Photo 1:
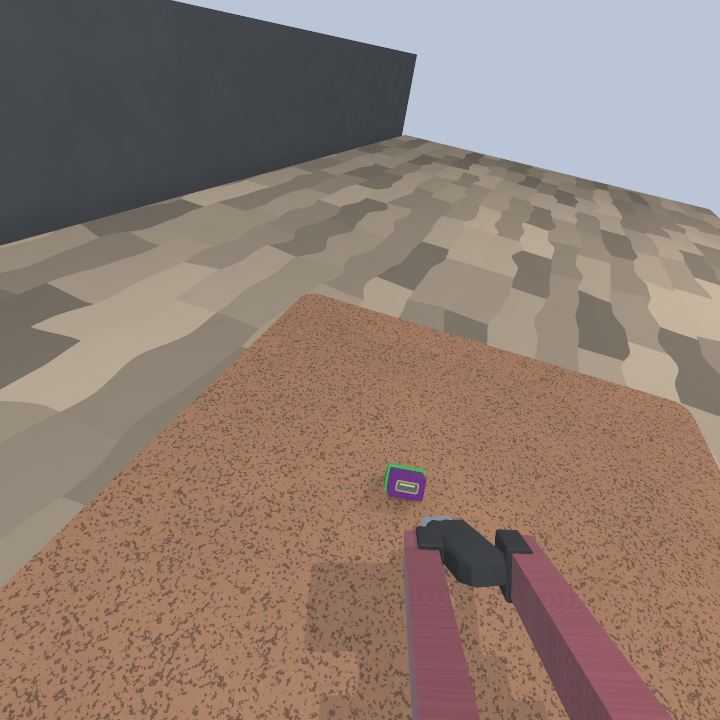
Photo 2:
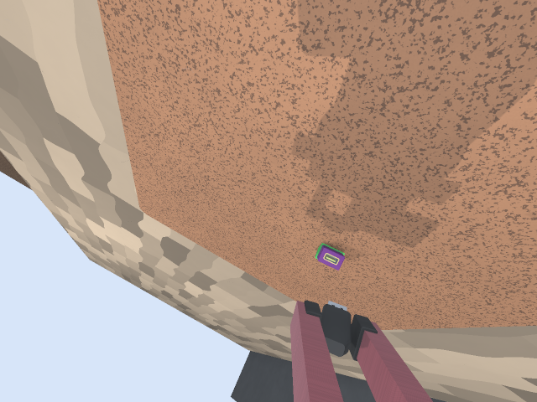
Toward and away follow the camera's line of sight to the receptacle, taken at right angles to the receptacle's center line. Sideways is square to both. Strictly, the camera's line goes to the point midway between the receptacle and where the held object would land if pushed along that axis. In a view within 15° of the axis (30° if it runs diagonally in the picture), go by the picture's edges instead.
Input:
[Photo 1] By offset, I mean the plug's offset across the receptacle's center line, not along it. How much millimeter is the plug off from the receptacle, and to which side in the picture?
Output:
6.7 mm to the right
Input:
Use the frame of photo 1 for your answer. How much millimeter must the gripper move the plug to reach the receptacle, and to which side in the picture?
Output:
6.7 mm to the left
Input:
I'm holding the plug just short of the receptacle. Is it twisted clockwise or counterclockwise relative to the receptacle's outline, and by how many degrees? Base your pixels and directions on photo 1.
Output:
Counterclockwise, 10 degrees.
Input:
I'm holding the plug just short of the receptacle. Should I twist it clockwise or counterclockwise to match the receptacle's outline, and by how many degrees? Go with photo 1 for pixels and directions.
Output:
Clockwise, 10 degrees.
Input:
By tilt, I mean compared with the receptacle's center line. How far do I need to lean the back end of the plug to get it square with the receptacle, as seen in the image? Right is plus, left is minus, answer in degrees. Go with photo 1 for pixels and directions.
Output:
-10°
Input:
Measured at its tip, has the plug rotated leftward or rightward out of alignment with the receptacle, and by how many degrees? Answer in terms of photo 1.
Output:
Leftward, 10°
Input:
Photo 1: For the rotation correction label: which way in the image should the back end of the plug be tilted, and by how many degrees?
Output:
Left, 10°
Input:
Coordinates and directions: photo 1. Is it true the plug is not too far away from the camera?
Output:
Yes
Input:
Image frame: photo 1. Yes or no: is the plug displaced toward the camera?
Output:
Yes
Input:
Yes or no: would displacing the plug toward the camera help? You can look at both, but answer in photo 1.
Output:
No
